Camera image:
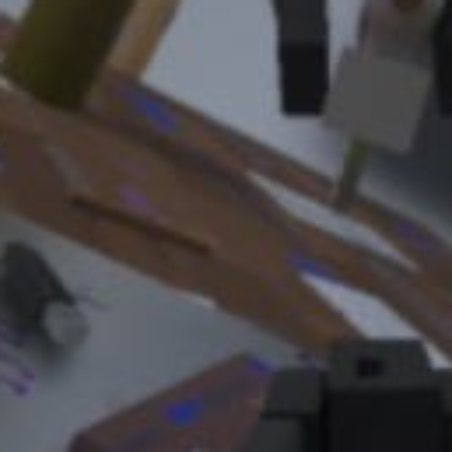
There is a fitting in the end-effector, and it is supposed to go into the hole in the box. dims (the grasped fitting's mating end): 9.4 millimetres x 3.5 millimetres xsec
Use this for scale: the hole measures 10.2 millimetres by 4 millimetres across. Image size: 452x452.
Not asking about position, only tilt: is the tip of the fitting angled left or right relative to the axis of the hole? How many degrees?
left, 17°

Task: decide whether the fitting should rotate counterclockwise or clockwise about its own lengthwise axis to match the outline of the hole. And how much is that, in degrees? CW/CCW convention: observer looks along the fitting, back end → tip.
Can't tell exactly from this view: somewhere between 26° clockwise and 6° counterclockwise. I'd look again from closer, or from another side.

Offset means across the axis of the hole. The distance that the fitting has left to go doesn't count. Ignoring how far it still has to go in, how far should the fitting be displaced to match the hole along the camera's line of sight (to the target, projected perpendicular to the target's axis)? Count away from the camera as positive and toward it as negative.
-36.8 mm

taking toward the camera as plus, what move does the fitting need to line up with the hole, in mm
+36.8 mm
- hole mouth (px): (370, 366)
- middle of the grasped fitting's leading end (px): (338, 214)
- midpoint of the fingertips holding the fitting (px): (386, 83)
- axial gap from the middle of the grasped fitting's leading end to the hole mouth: 16.5 mm
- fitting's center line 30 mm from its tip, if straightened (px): (336, 38)
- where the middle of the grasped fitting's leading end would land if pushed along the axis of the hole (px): (339, 303)
